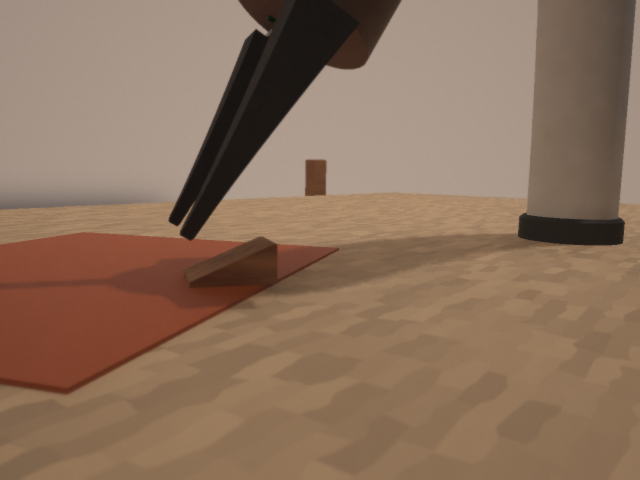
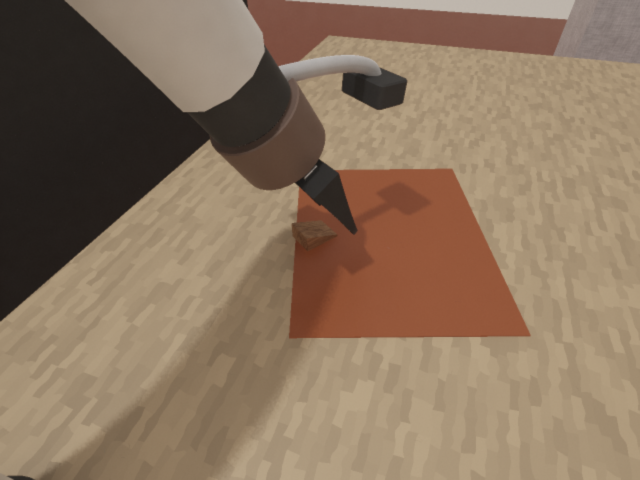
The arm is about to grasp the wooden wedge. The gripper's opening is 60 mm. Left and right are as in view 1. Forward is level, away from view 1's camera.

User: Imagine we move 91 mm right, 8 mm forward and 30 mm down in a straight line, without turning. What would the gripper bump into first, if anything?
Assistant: The table
